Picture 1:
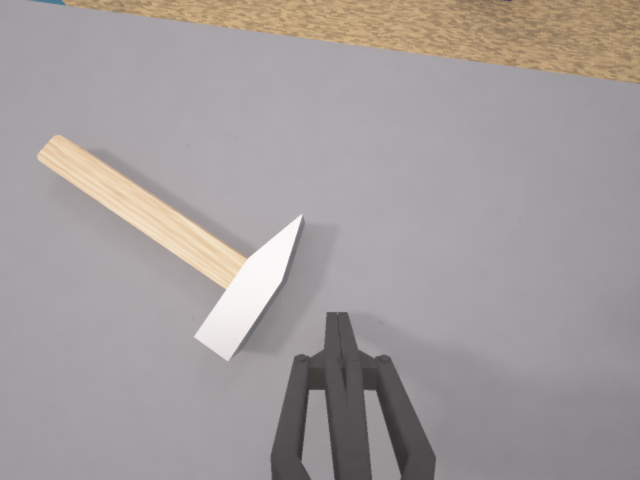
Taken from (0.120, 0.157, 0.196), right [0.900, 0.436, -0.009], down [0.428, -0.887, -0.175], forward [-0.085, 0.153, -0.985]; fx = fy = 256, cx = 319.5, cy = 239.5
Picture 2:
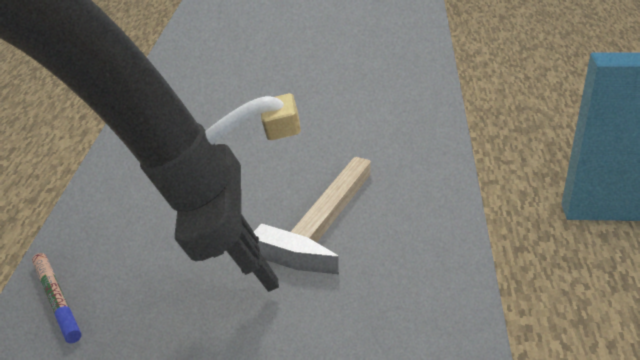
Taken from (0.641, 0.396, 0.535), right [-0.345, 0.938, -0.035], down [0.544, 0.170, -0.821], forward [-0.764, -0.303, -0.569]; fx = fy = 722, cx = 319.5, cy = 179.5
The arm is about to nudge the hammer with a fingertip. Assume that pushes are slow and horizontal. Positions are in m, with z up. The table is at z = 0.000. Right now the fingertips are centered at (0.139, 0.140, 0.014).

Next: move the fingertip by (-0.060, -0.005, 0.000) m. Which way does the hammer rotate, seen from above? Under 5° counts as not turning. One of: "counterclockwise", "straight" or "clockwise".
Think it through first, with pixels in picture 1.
The push goes from (337, 320) to (256, 288).
In picture 1, it goes mostly left.
The center of mass is at (243, 282).
The push's line passes through the center of mass.
Pushing left, through the center of mass, slides it with almost no turn.
Answer: straight

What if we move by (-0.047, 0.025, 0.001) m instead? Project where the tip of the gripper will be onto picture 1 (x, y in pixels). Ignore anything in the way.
(291, 257)
